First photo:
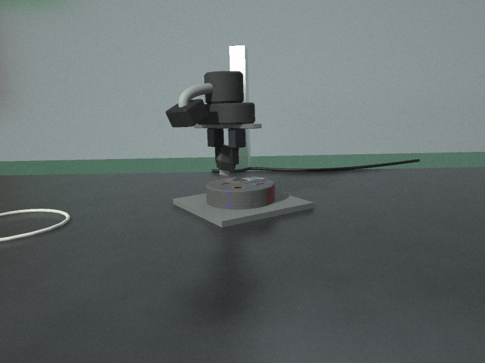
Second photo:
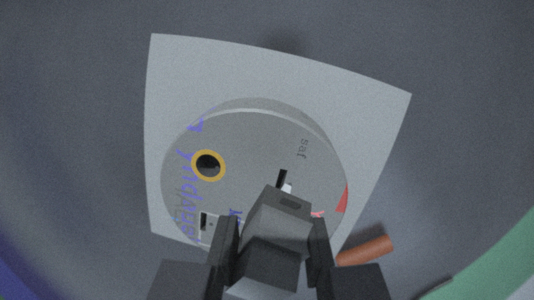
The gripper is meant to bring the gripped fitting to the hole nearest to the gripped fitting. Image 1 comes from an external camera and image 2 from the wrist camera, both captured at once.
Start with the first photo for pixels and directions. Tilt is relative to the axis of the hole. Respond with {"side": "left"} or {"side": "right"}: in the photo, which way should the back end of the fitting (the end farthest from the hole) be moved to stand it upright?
{"side": "left"}

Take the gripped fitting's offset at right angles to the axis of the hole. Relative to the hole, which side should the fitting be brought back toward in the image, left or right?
Right

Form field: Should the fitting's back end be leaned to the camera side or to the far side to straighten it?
The back end should be leaned 2° to the camera side.

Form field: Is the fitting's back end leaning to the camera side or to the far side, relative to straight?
The back end leans 2° to the far side.

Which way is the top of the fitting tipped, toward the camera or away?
away

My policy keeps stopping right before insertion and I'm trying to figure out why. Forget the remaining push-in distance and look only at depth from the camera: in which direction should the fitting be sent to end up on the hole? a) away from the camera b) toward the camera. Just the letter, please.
a
